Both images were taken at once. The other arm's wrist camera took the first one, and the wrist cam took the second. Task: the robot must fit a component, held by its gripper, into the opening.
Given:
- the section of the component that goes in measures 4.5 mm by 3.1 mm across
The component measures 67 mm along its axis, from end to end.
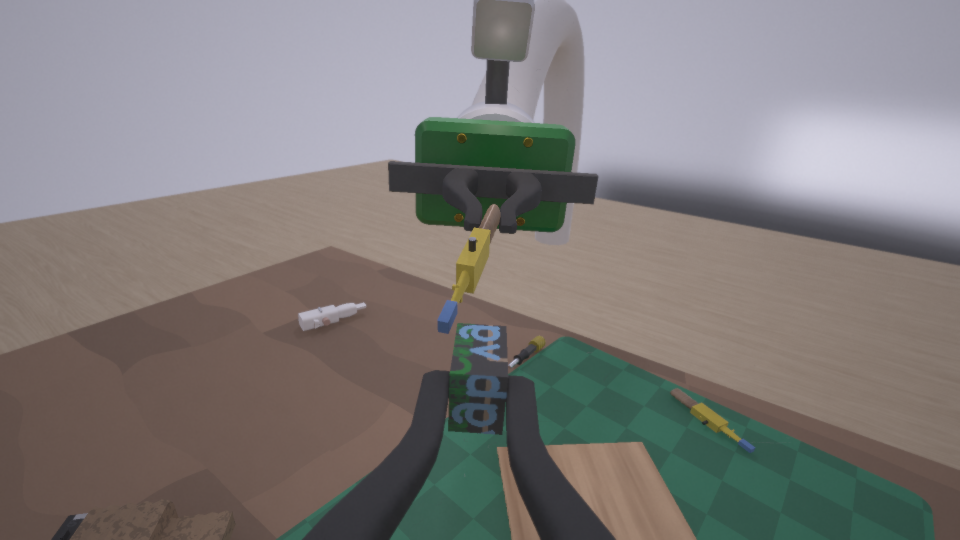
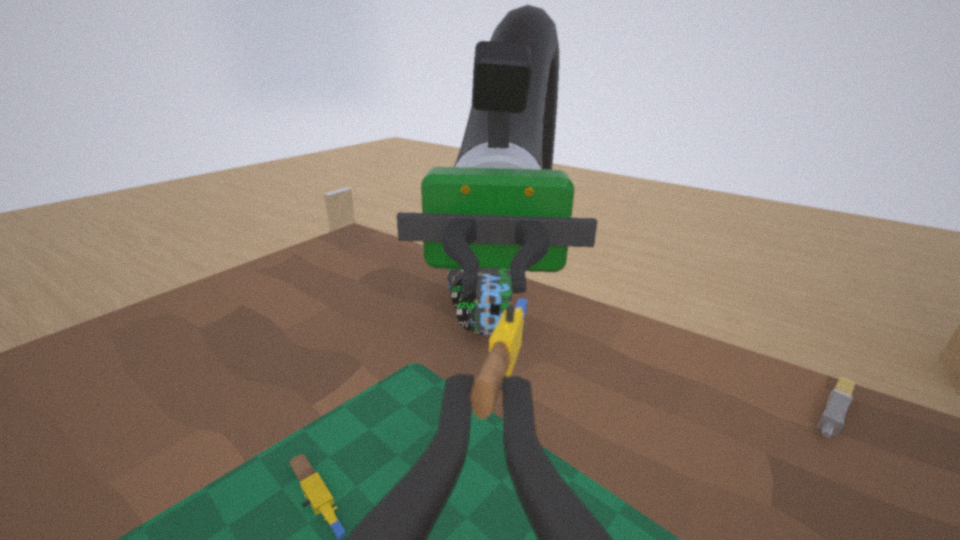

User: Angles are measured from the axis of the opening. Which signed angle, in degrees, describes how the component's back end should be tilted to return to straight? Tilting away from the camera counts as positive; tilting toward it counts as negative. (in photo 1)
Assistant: +11.4°
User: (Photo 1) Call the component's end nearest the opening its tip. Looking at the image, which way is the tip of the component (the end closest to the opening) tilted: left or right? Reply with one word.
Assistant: left
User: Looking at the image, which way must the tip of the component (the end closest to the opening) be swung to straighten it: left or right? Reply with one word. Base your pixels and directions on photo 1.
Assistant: right
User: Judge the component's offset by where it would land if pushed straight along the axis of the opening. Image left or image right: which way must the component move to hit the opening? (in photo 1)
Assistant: Image right
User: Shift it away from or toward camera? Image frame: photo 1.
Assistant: Away
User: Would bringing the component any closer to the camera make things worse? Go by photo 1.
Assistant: Yes
